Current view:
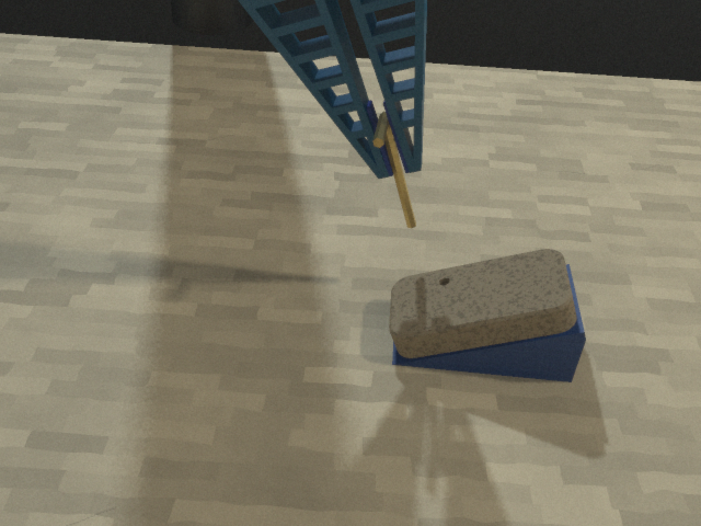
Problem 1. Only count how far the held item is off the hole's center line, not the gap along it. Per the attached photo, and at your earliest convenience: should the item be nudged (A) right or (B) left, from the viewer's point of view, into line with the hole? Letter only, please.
A

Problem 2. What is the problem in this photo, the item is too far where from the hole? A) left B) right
A

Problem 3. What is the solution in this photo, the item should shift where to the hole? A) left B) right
B

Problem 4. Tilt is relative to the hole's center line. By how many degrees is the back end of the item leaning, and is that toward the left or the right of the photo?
3°, toward the right.

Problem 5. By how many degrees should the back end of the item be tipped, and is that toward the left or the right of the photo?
3°, toward the left.

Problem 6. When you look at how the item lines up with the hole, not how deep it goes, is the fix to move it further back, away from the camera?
No

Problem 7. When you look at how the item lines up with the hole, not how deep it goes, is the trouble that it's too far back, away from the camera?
Yes
